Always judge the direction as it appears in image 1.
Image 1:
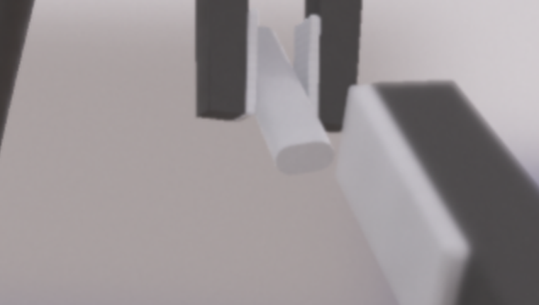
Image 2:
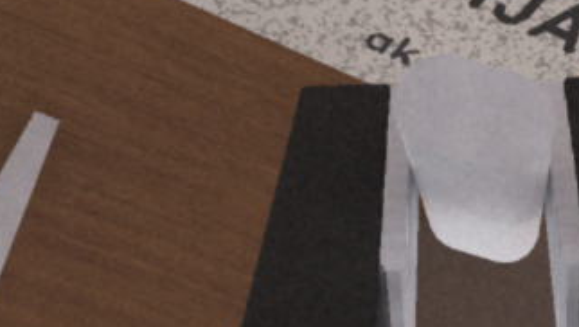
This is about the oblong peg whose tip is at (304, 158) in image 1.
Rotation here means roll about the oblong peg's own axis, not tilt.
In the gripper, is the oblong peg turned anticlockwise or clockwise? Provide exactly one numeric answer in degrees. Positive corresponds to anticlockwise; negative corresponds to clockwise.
19

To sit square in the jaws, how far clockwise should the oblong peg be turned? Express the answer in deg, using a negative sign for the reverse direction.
19
